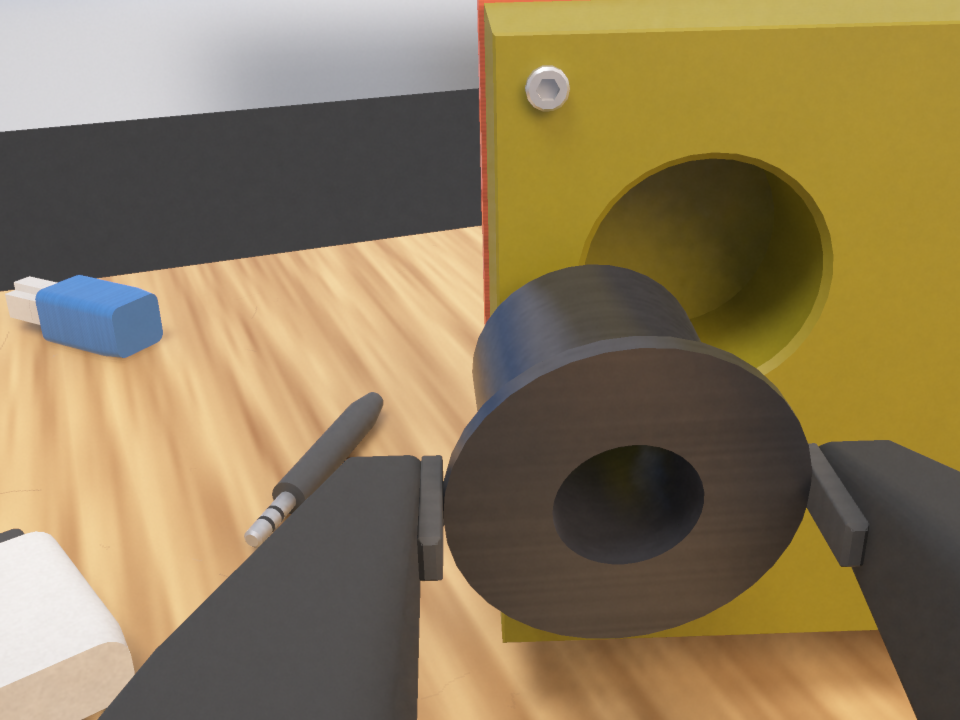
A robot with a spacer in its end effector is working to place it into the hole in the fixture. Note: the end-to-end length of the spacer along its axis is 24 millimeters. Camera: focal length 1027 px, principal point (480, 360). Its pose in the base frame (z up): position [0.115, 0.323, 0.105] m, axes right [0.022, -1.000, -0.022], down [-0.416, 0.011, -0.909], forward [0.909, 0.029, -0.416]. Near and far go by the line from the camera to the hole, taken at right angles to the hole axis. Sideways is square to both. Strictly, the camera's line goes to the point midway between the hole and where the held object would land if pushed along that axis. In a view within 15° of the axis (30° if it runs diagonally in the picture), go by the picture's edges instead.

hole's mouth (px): (704, 280)
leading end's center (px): (584, 365)
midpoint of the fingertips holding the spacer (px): (618, 467)
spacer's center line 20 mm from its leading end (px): (619, 476)
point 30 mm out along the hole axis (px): (783, 401)
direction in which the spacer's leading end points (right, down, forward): [-0.08, -0.52, 0.85]
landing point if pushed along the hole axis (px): (580, 352)
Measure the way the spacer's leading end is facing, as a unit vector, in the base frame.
[0.99, 0.10, 0.12]
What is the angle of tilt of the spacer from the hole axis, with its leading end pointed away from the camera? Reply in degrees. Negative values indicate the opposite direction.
-7.7
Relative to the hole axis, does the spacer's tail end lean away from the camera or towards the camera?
away
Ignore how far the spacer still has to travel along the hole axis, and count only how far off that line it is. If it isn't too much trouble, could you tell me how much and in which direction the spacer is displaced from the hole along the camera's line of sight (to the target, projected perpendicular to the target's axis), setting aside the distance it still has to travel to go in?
2.0 mm away from the camera
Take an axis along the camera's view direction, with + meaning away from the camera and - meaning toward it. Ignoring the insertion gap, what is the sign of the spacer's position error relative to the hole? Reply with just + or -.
+
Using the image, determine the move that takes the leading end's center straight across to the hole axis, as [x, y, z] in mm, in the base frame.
[0.6, -13.7, 8.4]
